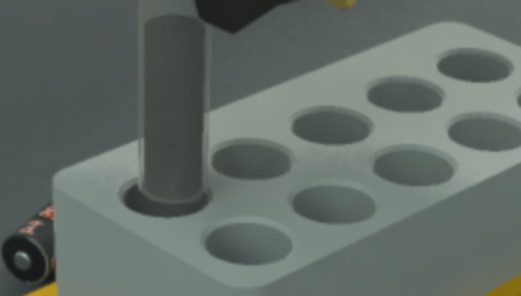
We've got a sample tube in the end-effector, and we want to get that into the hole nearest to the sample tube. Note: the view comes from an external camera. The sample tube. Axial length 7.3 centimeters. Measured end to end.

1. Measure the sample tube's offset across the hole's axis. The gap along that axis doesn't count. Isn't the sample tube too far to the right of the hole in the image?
Yes
